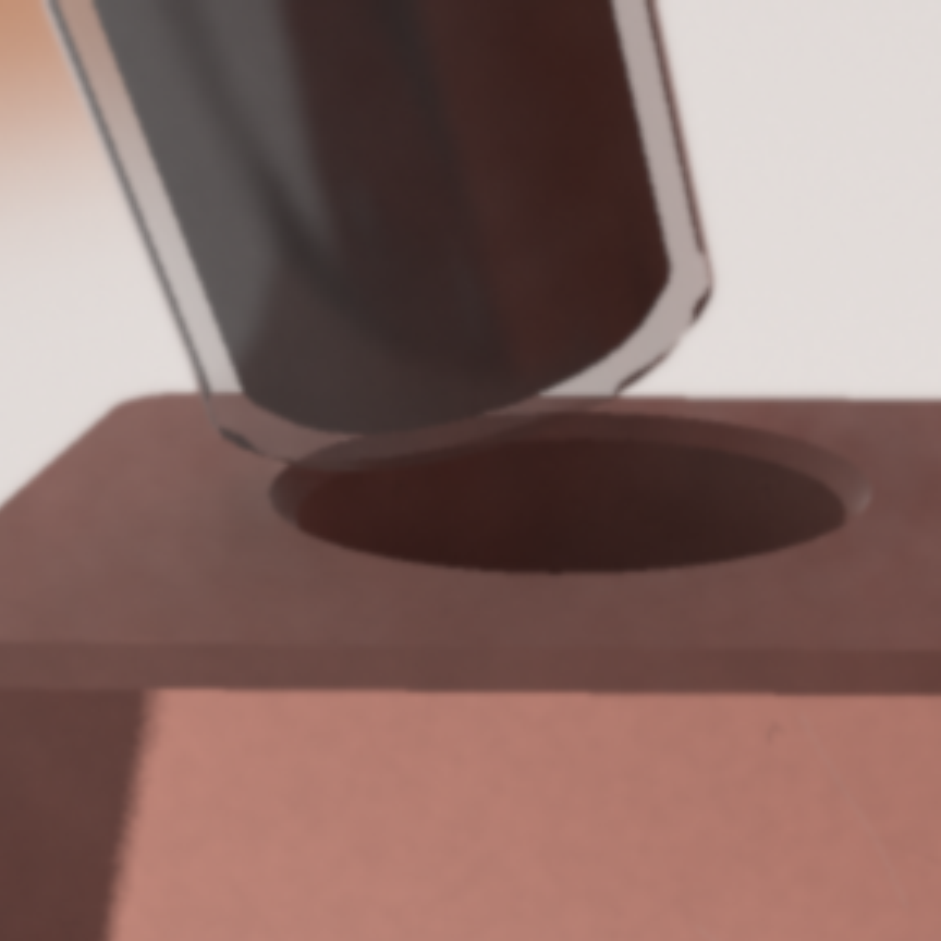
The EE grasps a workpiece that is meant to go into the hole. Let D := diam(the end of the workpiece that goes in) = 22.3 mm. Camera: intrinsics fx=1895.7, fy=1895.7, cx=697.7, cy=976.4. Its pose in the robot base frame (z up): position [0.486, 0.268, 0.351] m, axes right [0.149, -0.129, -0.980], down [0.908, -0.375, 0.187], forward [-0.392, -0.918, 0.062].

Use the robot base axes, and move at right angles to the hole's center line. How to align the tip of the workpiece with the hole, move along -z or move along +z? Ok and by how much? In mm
4 mm -z
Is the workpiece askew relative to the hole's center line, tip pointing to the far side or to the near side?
far side
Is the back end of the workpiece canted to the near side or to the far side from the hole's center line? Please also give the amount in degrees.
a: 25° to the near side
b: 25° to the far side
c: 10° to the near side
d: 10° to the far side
c
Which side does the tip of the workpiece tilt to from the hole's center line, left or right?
right
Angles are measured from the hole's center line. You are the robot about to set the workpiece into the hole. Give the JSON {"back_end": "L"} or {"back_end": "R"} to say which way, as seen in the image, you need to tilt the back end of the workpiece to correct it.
{"back_end": "R"}
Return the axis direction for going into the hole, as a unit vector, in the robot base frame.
[0.59, -0.78, 0.20]
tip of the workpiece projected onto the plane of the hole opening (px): (471, 470)
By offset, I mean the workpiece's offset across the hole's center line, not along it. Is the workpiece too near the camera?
No
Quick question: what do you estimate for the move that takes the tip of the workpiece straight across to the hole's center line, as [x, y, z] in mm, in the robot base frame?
[2.0, 0.4, -4.4]
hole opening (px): (572, 481)
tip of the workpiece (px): (465, 356)
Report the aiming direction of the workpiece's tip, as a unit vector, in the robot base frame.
[0.45, -0.89, -0.03]
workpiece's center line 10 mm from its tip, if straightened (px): (453, 101)
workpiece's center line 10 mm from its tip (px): (393, 116)
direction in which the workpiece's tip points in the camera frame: [0.21, 0.74, 0.64]
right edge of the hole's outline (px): (843, 478)
